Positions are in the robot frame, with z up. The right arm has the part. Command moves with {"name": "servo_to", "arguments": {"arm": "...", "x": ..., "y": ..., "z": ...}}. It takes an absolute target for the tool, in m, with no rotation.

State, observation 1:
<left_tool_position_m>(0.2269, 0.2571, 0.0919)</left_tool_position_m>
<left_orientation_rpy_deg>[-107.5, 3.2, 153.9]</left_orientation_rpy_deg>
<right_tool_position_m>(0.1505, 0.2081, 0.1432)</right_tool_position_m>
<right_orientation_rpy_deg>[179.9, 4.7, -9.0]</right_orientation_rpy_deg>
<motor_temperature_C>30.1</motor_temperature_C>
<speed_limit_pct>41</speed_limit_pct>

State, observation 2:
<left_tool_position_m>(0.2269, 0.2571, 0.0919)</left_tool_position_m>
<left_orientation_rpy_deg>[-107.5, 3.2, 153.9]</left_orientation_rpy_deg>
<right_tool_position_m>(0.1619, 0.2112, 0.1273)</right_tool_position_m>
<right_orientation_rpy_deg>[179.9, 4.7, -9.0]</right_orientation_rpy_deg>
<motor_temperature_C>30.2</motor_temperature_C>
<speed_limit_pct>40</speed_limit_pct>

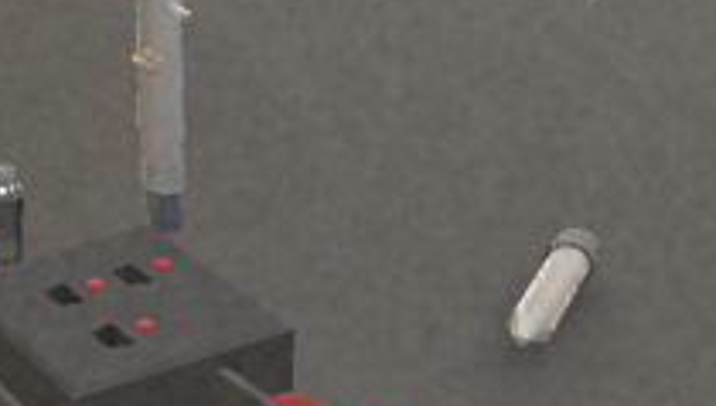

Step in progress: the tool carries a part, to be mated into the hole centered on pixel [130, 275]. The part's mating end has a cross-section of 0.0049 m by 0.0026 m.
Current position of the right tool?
(0.1619, 0.2112, 0.1273)
